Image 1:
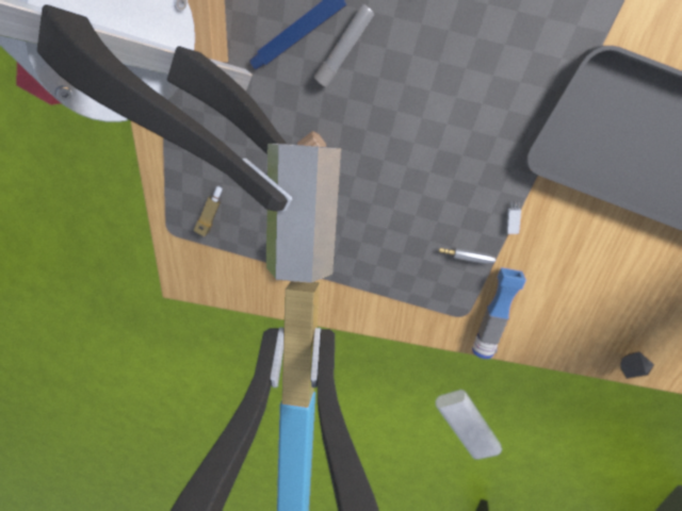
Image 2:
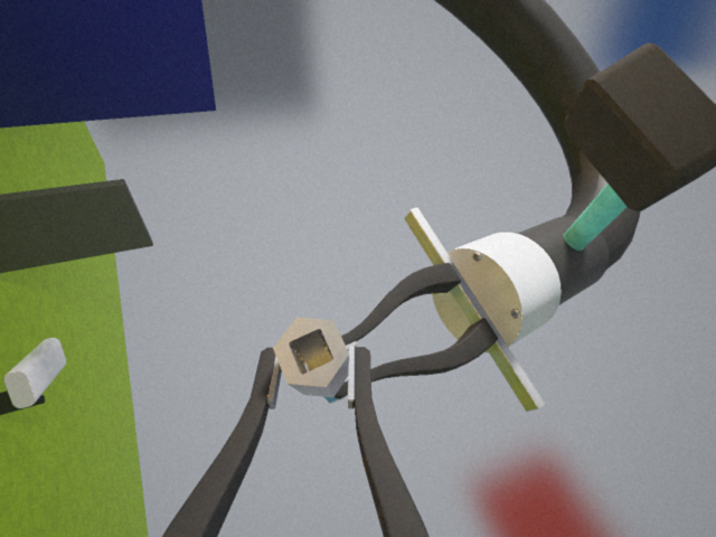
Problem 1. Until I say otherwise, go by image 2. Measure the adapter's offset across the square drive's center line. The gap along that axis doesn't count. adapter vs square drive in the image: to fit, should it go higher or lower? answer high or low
high
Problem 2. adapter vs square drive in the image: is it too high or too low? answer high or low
low
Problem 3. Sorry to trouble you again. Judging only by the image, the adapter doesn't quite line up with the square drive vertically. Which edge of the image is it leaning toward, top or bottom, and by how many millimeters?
Bottom, 1.2 mm
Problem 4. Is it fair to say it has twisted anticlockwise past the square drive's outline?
Yes
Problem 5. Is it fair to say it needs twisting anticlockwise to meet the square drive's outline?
No
